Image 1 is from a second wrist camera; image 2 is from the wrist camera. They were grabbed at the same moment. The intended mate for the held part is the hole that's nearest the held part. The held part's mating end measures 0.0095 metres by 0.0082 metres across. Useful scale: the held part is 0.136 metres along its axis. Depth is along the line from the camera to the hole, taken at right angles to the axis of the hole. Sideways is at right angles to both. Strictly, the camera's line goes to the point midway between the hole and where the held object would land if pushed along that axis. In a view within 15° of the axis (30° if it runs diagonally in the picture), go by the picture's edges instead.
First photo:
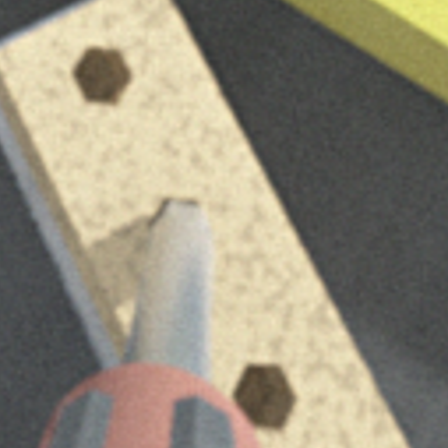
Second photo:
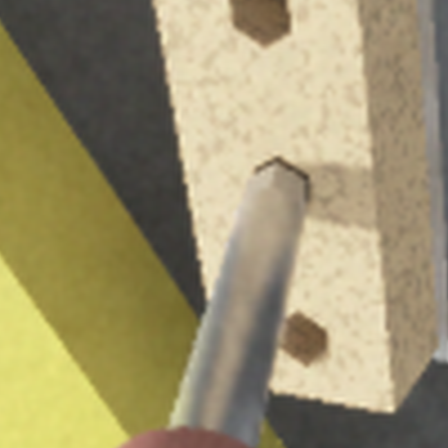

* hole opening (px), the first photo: (180, 230)
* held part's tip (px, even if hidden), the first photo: (182, 229)
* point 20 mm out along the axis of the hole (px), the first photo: (214, 231)
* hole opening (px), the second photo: (283, 188)
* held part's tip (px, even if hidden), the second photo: (278, 193)
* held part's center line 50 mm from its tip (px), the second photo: (235, 355)
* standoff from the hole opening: 2 mm
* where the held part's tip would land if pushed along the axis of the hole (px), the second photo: (283, 188)
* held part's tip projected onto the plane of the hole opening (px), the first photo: (180, 229)

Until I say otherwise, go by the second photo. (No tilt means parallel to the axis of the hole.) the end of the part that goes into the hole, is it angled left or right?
left

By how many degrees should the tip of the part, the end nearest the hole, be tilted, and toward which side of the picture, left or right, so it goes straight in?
11° to the right

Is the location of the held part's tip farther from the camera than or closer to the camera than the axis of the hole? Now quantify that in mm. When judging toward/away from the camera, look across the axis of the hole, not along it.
0 mm

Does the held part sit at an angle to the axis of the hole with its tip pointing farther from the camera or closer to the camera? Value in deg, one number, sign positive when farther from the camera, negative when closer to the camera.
19

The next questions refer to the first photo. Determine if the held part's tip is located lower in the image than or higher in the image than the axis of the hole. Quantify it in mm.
0 mm
